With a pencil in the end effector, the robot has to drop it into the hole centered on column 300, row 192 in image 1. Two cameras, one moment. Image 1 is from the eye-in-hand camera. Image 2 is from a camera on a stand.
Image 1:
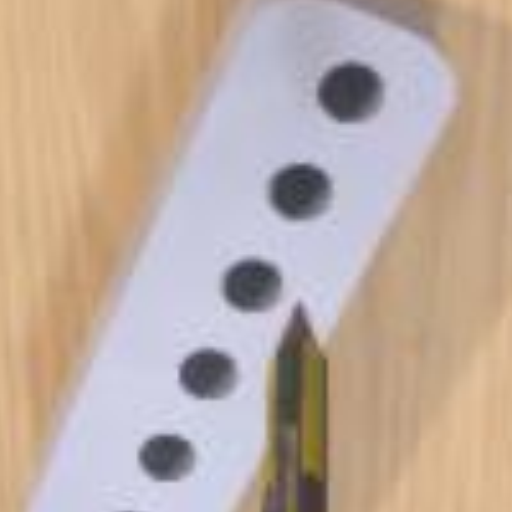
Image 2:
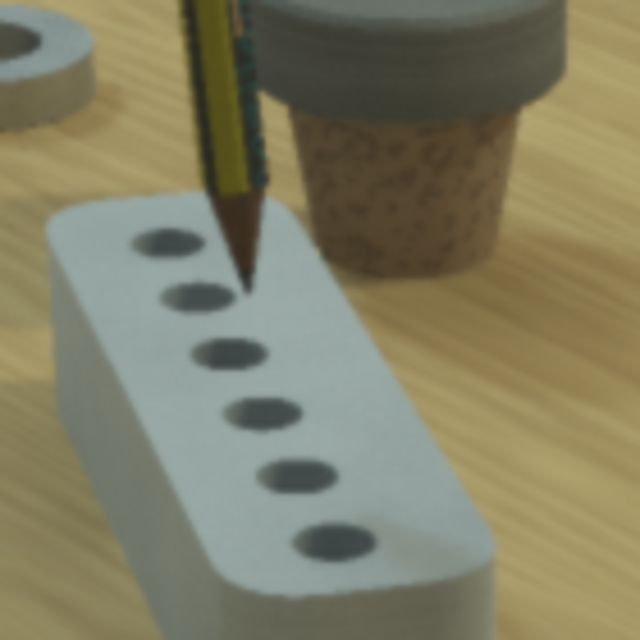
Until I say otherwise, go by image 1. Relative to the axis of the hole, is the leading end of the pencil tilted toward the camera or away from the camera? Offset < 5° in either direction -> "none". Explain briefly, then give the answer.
If it were straight, the pencil would be seen about 28° from end-on
It's seen about 39° from end-on
Its back end leans 39 - 28 = 11° away from the camera, so its leading end points toward the camera
Final answer: toward
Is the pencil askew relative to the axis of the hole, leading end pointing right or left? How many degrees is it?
3° right
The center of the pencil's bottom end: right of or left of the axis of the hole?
left
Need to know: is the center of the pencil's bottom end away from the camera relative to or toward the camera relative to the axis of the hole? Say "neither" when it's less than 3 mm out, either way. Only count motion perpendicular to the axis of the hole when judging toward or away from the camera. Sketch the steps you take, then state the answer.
Image 1: leading end at (299, 304), hole at (300, 192)
Image 2: leading end at (248, 293), hole at (297, 476)
Let g be the gap along the axis, d the offset away from image 1's camera, and s the offset to the right in image 1
s ≈ -1.0 mm
In image 1 it looks 13.9 mm out along the axis: 0.4 g + 0.91 d + 0.01 s = 13.9
In image 2 it looks 18.1 mm out along the axis: 0.9 g + 0.33 d - 0.28 s = 18.1
Solving: g = 16.9 mm, d = 7.8 mm
Final answer: away
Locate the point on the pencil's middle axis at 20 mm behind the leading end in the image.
(297, 414)
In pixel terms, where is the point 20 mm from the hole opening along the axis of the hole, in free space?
(304, 259)
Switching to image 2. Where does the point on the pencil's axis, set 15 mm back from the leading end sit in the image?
(229, 142)
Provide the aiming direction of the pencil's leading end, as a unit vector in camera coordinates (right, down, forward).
[0.07, 0.91, 0.42]
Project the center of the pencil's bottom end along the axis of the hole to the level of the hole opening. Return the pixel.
(253, 448)
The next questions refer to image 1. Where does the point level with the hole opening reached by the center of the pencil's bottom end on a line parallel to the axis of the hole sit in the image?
(296, 245)
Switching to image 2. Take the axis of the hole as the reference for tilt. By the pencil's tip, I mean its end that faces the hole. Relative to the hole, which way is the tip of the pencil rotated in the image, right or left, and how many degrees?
Right, 5 degrees
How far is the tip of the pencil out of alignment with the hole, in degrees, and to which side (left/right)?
5 degrees, right
